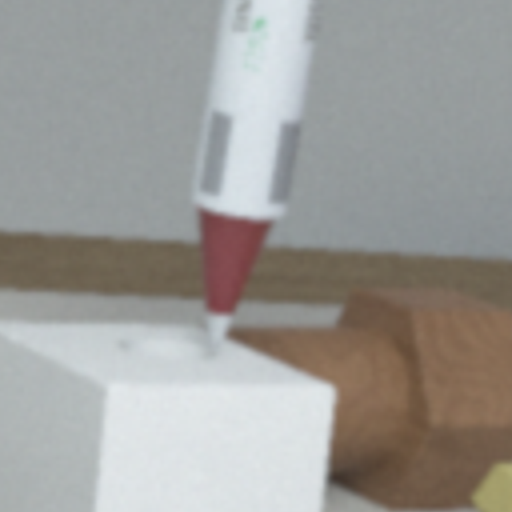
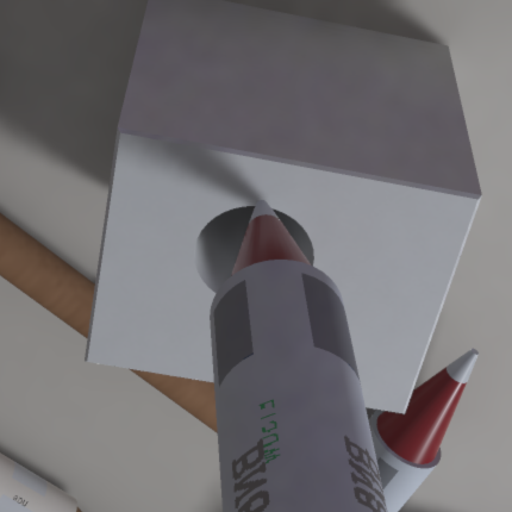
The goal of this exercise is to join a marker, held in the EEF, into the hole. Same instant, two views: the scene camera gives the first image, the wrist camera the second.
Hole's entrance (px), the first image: x=168, y=349
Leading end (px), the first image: x=213, y=347
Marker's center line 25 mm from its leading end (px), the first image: x=237, y=206
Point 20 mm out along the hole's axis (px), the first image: x=180, y=233
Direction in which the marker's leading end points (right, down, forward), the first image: [-0.16, 0.95, 0.27]
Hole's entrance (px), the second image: x=254, y=257
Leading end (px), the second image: x=261, y=205
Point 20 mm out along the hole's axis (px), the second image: x=249, y=343
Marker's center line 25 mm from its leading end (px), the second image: x=276, y=313
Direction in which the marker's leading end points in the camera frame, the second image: [-0.09, -0.61, 0.79]
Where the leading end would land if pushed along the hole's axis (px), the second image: x=261, y=204
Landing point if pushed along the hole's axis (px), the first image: x=213, y=349
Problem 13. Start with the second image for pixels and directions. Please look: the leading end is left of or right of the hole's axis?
Right
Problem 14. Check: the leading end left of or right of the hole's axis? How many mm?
0.8 mm right
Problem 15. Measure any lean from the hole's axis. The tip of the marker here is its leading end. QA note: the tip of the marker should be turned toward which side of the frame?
Right
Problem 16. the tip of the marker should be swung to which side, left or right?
right
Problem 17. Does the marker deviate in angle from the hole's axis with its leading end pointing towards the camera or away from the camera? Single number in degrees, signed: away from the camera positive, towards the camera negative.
0
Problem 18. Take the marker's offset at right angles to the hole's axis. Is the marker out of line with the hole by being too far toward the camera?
Yes
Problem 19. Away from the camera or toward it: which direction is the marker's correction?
Away from the camera.
